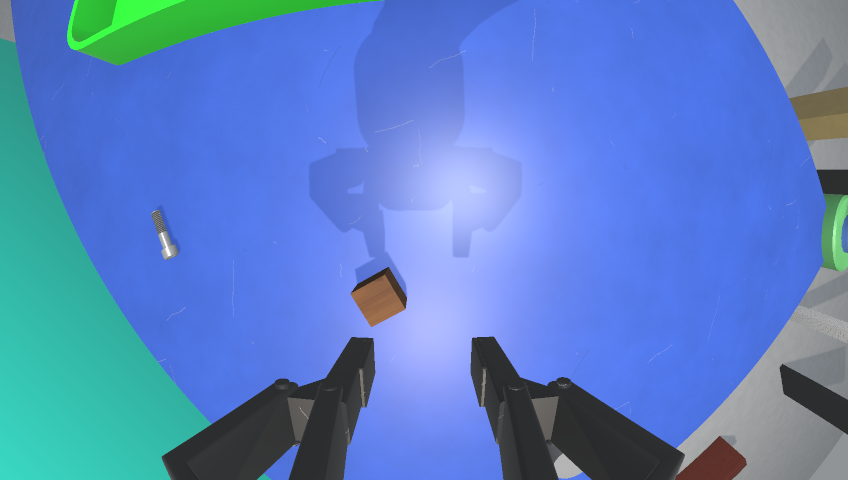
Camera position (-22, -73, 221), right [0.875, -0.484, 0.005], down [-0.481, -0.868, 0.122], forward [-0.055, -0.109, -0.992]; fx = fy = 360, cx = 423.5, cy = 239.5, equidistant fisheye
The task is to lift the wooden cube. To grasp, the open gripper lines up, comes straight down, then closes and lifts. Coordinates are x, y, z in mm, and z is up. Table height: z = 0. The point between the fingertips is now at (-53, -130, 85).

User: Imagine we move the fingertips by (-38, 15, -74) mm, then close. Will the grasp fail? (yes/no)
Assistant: yes

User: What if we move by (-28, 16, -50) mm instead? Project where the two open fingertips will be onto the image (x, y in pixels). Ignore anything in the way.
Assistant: (328, 314) and (399, 316)

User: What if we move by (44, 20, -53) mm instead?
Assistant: (439, 246) and (512, 245)

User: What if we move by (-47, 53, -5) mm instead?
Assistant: (230, 293) and (312, 297)

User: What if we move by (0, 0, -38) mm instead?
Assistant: (383, 323) and (461, 323)
